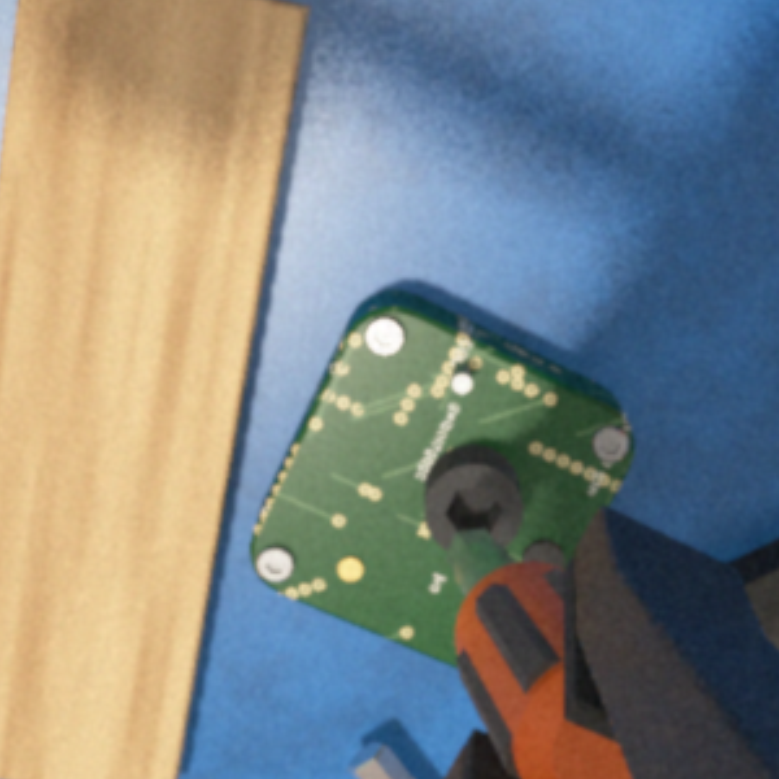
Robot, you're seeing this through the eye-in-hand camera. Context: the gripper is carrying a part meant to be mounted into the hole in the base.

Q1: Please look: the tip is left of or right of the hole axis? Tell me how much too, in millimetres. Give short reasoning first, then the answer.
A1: Tip at (472, 553), hole at (473, 512)
Gap along the axis ≈ 20.3 mm
Pushed straight in, it lands at (469, 509)
Its miss has a component of 4.4 px left
Scale that way ≈ 6.22 px/mm
Offset = 4.4 / 6.22 = 0.7 mm
=> left, 0.7 mm
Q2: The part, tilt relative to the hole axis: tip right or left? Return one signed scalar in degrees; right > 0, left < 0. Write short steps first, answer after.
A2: Tip at (472, 553)
50 mm back along its center line: (539, 648)
If it were straight, that would be at (484, 699)
The difference has a component of 58.8 px right
At about 8.3 px/mm, that's 58.8 / 8.3 = 7.1 mm
Its rear end leans asin(7.1 / 50) = 8° that way, so its tip points left
=> -8
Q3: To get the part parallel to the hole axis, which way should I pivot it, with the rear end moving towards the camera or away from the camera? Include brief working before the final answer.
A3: Tip at (472, 553)
50 mm back along its center line: (539, 648)
If it were straight, that would be at (484, 699)
The difference has a component of 42.4 px towards the camera
At about 7.51 px/mm, that's 42.4 / 7.51 = 5.6 mm
Its rear end leans asin(5.6 / 50) = 6° that way, so its tip points away from the camera
=> away
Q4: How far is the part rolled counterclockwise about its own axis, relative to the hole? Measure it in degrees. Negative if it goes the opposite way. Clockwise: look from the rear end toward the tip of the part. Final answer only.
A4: 0
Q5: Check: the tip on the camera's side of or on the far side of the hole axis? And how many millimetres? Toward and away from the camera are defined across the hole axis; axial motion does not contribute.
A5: camera's side, 0.5 mm
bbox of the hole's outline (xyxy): [446, 487, 501, 536]
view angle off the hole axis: 19°
